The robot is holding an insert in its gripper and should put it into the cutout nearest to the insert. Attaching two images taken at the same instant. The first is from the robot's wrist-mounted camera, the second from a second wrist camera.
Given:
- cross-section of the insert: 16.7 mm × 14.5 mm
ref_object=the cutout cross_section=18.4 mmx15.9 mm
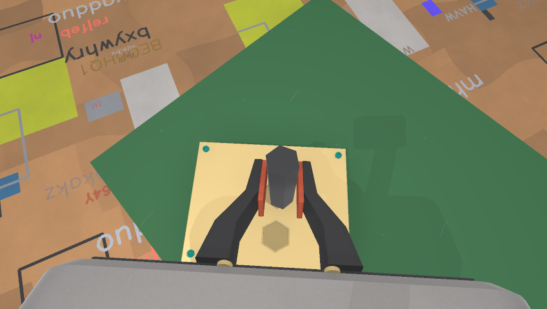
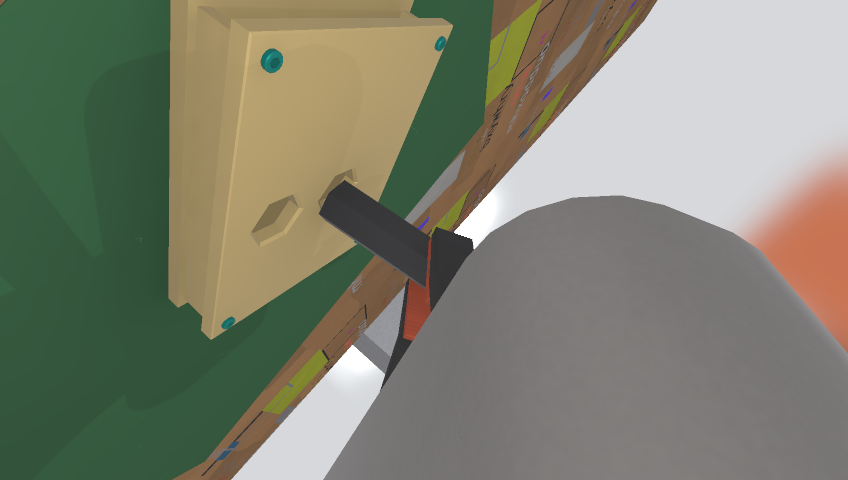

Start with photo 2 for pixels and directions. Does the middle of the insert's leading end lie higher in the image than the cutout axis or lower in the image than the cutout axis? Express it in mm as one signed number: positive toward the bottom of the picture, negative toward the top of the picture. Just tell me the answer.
3.4
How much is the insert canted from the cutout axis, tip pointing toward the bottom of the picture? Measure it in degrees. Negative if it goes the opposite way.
5
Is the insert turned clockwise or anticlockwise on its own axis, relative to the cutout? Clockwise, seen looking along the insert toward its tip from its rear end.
anticlockwise
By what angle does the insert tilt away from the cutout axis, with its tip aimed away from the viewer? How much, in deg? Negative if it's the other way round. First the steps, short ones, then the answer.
Tip at (334, 200)
30 mm back along its center line: (405, 248)
If it were straight, that would be at (400, 253)
The difference has a component of 1.2 px away from the viewer
At about 0.64 px/mm, that's 1.2 / 0.64 = 1.9 mm
Its rear end leans asin(1.9 / 30) = 4° that way, so its tip points toward the viewer
So: -4
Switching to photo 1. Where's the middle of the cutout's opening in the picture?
(277, 193)
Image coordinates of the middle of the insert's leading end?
(280, 196)
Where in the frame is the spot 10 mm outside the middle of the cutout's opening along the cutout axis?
(277, 190)
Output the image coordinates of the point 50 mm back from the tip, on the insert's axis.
(282, 168)
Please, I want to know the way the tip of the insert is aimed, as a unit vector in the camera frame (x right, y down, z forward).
[0.02, 0.44, 0.90]
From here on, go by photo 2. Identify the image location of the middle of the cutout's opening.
(338, 191)
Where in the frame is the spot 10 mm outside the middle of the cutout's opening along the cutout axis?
(360, 208)
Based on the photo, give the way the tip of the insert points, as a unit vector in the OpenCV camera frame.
[-0.82, -0.55, 0.14]
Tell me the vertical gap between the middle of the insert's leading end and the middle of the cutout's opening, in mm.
1.0 mm
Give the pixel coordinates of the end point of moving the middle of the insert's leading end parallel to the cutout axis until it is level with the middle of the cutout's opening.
(332, 198)
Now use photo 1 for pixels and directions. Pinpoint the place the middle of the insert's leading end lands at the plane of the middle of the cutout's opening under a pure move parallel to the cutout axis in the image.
(280, 197)
